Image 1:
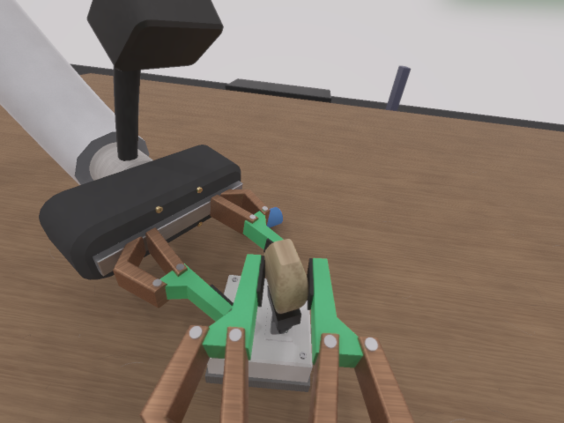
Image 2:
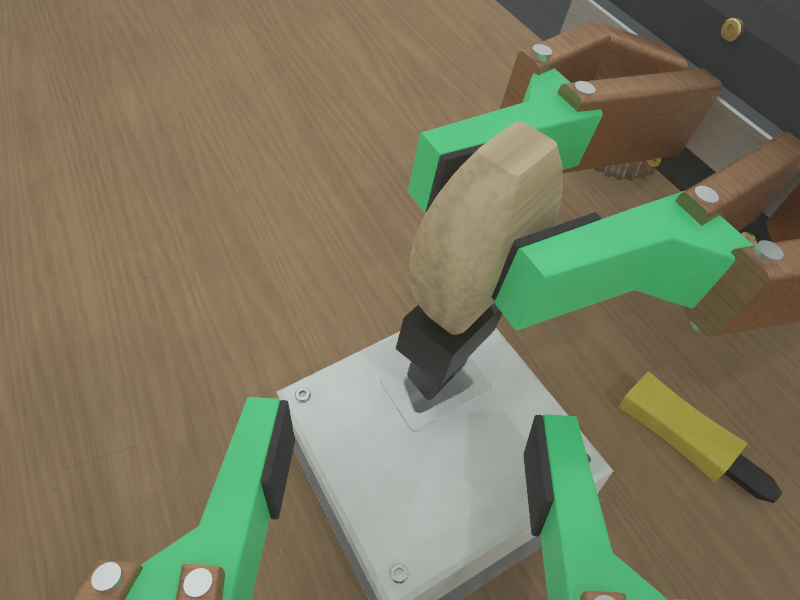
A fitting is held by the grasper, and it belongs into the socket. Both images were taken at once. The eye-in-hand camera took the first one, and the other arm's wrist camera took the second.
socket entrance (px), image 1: [279, 321]
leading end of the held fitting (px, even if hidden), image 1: [282, 320]
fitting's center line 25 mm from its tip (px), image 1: [283, 301]
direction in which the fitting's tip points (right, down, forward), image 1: [-0.02, 0.72, 0.70]
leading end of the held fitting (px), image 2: [434, 371]
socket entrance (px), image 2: [435, 382]
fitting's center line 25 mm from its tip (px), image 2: [455, 314]
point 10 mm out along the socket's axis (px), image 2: [436, 363]
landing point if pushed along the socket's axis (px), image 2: [433, 377]
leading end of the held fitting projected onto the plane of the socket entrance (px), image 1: [282, 322]

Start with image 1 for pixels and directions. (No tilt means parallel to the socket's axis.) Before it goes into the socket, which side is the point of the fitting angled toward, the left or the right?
It's angled toward the right.

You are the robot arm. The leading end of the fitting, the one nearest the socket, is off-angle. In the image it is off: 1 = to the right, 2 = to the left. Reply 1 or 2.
1

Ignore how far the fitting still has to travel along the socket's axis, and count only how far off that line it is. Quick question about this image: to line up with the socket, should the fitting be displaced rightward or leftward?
It should be displaced leftward.

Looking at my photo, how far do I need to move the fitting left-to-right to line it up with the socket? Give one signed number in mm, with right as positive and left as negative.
-1.7 mm

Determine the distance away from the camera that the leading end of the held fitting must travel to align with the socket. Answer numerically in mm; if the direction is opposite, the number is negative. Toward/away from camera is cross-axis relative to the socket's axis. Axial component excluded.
+0.3

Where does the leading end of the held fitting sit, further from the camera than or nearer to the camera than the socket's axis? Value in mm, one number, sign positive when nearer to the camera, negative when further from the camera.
+0.3

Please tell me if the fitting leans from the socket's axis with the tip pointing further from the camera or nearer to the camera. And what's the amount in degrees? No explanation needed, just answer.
10 degrees further

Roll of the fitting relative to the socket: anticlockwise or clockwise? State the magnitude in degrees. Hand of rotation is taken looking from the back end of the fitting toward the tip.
20 degrees anticlockwise

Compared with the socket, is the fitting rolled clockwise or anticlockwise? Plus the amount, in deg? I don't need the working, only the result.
20 degrees anticlockwise

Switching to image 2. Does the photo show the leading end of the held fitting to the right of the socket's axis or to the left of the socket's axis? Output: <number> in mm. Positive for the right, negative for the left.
-0.6
